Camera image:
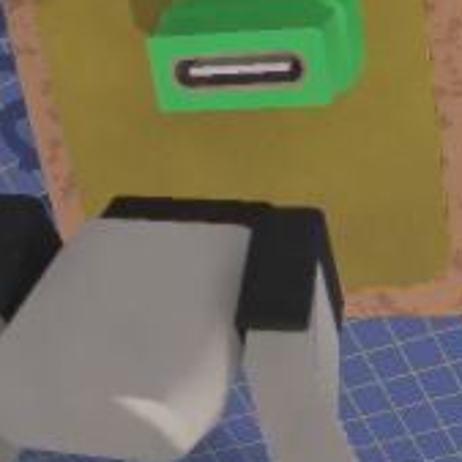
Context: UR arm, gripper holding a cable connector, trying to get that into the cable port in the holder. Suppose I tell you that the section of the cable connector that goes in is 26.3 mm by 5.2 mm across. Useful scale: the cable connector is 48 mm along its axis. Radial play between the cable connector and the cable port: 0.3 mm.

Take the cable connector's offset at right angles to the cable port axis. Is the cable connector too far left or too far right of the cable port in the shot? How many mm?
Right, 11 mm
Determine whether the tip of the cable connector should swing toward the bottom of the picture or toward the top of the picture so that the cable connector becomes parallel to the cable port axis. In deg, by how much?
0°
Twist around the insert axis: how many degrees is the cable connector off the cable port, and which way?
5°, clockwise
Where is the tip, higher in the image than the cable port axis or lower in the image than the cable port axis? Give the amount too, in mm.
0 mm
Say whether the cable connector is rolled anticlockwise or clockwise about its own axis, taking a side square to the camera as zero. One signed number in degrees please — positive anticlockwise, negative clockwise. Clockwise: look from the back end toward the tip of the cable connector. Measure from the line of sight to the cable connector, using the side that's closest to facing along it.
32
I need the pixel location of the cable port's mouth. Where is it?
[237, 70]
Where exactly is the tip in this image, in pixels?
[193, 213]
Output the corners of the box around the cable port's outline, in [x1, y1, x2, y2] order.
[173, 53, 303, 87]
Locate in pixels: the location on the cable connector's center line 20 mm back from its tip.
[153, 287]
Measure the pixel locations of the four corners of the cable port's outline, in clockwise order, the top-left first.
[173, 60], [299, 53], [303, 81], [178, 87]
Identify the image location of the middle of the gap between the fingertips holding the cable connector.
[165, 251]
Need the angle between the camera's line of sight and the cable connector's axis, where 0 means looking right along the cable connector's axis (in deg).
34°
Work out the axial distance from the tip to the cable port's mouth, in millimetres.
58 mm
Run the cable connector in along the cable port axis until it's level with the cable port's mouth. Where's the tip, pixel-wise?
[290, 69]
